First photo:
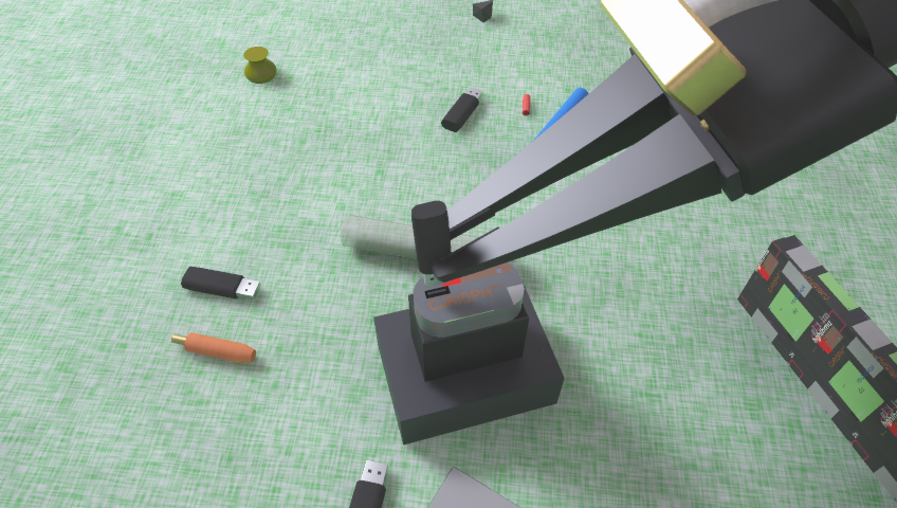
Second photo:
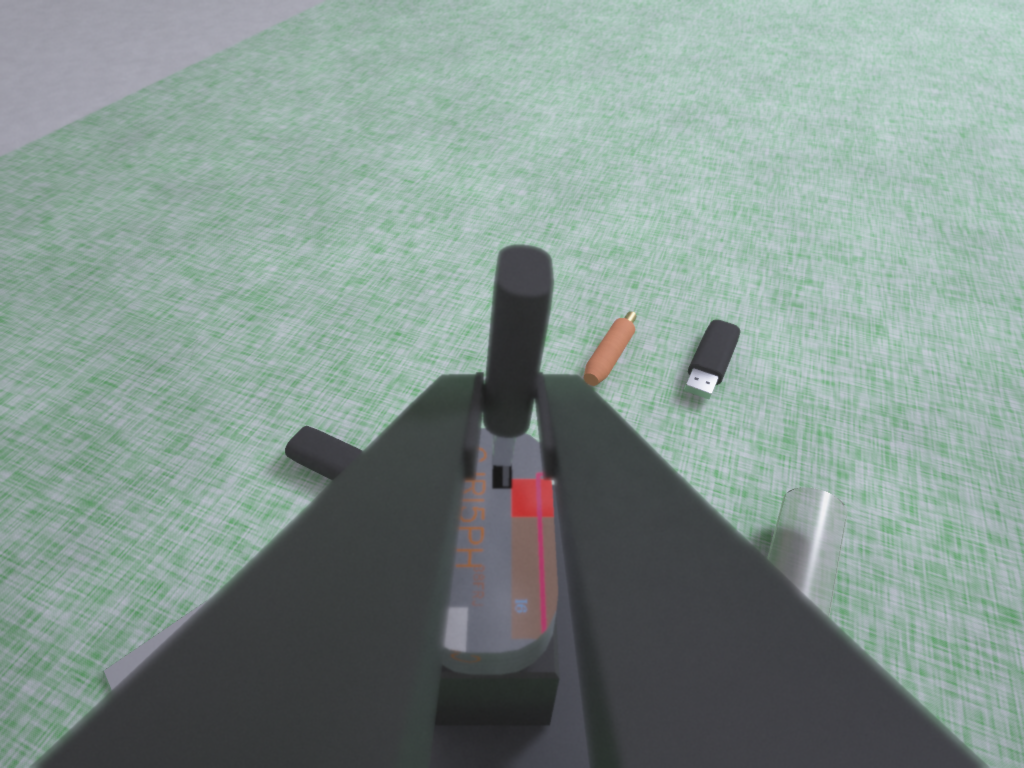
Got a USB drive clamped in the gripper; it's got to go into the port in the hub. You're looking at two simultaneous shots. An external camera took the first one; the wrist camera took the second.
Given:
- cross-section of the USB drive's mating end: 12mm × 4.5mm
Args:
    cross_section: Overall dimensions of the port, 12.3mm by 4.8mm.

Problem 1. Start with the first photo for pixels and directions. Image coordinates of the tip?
(437, 281)
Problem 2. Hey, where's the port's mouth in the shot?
(437, 292)
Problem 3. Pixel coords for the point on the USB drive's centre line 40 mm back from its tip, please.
(430, 223)
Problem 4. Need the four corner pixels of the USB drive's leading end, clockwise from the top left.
(424, 281), (447, 275), (450, 282), (426, 288)
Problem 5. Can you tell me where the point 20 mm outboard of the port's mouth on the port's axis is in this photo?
(437, 268)
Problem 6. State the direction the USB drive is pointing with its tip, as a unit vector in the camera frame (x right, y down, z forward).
[0.06, 0.68, 0.73]
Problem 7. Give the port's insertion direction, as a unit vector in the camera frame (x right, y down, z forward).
[0.00, 0.62, 0.79]
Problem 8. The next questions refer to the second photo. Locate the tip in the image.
(501, 445)
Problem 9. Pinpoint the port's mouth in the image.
(502, 467)
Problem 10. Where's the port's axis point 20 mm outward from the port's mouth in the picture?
(501, 414)
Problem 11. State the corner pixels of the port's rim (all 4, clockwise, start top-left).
(492, 446), (512, 446), (512, 489), (491, 489)
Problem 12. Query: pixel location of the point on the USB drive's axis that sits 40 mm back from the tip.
(520, 308)
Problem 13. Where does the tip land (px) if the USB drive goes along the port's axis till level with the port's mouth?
(502, 467)
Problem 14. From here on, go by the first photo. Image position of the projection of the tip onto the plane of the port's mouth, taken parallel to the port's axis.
(437, 292)
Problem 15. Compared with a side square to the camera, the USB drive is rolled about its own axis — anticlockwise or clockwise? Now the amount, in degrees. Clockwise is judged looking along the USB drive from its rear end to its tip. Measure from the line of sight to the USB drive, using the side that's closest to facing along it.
Anticlockwise, 10°
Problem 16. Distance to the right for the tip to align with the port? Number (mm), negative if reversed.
0.1
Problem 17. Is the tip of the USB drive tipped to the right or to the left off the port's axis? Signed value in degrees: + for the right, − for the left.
4
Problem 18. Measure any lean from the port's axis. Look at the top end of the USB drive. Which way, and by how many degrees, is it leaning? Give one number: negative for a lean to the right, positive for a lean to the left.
+4°
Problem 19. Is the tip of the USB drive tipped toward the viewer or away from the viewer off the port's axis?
Toward
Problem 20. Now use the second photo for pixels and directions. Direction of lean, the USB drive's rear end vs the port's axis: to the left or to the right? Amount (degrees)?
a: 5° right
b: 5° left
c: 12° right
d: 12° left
a
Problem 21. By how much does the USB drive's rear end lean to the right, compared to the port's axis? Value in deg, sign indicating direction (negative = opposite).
5
